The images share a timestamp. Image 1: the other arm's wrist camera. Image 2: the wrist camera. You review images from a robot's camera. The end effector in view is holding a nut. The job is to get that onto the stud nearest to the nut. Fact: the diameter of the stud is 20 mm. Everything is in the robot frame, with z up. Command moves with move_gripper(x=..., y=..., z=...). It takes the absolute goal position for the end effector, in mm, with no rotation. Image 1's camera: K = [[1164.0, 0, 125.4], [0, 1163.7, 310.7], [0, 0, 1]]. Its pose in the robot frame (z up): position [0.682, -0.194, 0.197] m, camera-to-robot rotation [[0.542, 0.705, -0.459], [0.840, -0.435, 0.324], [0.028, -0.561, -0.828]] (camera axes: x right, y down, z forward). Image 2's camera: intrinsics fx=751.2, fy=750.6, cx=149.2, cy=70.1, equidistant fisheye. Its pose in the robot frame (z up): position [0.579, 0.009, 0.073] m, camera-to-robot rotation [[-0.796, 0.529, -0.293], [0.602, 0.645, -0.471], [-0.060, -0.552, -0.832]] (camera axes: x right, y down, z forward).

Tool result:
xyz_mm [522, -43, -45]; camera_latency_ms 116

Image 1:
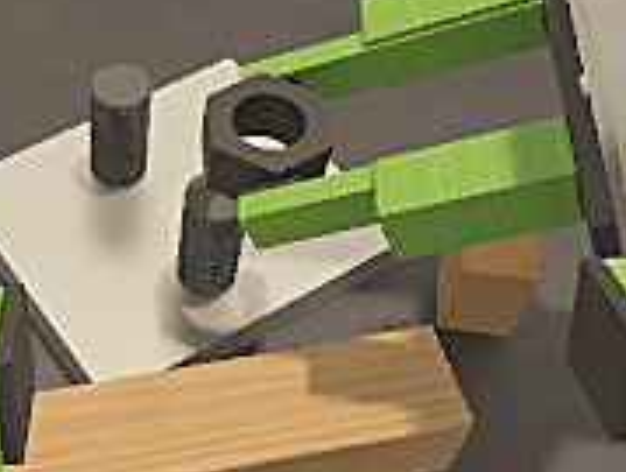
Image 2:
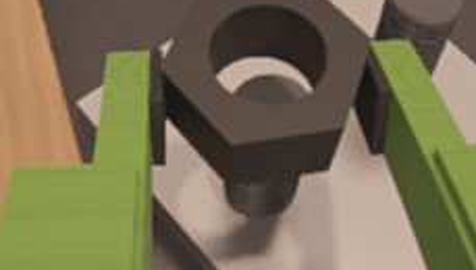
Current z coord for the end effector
-45
